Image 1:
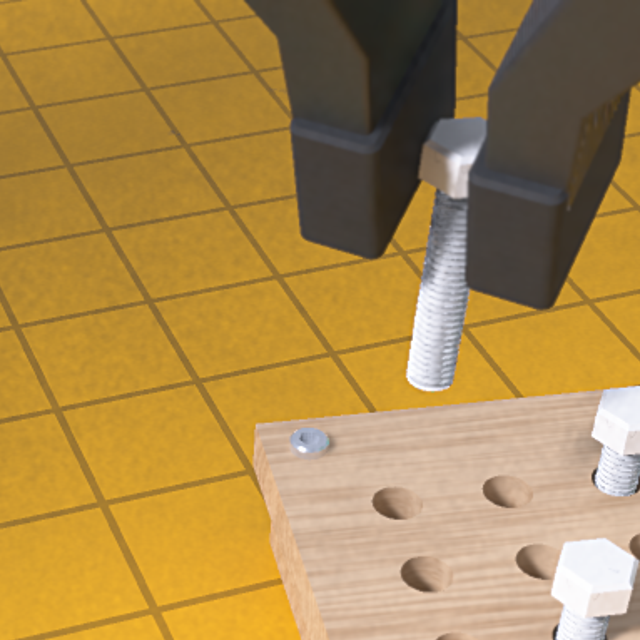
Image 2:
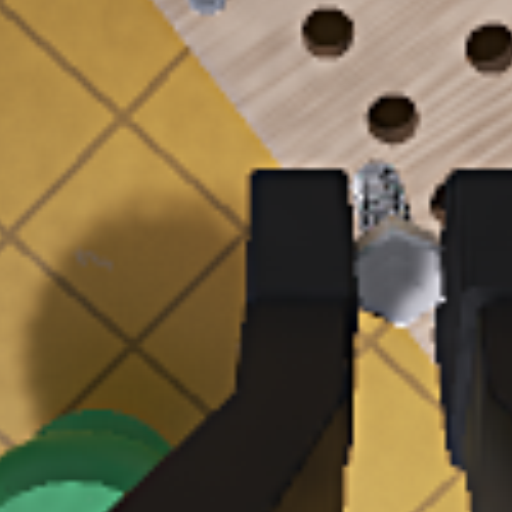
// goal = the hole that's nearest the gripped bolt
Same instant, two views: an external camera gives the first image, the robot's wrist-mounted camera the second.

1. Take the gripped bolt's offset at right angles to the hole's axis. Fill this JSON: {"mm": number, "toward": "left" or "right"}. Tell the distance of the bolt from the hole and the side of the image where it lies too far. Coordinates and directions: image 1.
{"mm": 2.9, "toward": "left"}
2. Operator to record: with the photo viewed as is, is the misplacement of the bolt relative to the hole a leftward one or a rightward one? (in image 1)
Leftward
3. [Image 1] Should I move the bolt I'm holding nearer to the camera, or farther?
I should move it nearer.
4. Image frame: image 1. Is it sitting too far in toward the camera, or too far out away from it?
Too far out away from it
